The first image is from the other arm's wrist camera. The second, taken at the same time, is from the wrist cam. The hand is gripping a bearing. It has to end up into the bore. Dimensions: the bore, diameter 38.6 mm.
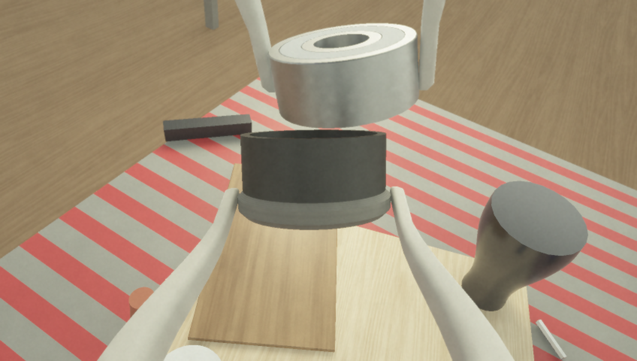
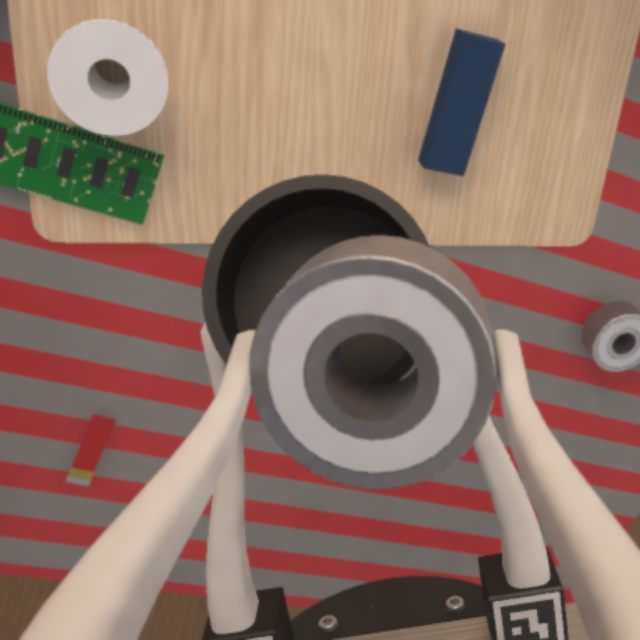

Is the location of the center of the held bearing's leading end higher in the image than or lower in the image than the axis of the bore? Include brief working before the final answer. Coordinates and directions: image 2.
Leading end at (381, 344), bore at (320, 290)
Gap along the axis ≈ 9.9 mm
Pushed straight in, it lands at (382, 347)
Its miss has a component of 56.3 px down in the image
Scale that way ≈ 5.43 px/mm
Offset = 56.3 / 5.43 = 10.4 mm
So: lower

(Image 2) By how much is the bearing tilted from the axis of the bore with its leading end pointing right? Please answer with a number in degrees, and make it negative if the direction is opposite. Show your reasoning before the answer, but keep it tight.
Leading end at (381, 344)
10 mm back along its center line: (374, 365)
If it were straight, that would be at (379, 342)
The difference has a component of 4.2 px left
At about 6.3 px/mm, that's 4.2 / 6.3 = 0.7 mm
Its back end leans asin(0.7 / 10) = 4° that way, so its leading end points right
So: +4

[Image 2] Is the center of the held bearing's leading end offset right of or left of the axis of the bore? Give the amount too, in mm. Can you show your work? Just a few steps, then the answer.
Leading end at (381, 344), bore at (320, 290)
Gap along the axis ≈ 9.9 mm
Pushed straight in, it lands at (382, 347)
Its miss has a component of 63.0 px right
Scale that way ≈ 5.44 px/mm
Offset = 63.0 / 5.44 = 11.6 mm
So: right, 11.6 mm

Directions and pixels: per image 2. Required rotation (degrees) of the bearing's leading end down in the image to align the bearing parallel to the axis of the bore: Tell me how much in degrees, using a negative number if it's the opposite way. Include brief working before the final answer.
Leading end at (381, 344)
10 mm back along its center line: (374, 365)
If it were straight, that would be at (379, 342)
The difference has a component of 22.8 px down in the image
At about 6.31 px/mm, that's 22.8 / 6.31 = 3.6 mm
Its back end leans asin(3.6 / 10) = 21° that way, so its leading end points up in the image
So: +21
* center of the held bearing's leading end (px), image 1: (347, 99)
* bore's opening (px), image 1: (313, 133)
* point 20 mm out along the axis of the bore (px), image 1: (312, 65)
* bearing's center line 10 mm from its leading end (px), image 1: (343, 63)
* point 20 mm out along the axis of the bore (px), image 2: (306, 277)
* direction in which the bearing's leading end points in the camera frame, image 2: [0.08, -0.27, 0.96]
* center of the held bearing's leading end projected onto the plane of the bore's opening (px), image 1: (348, 135)
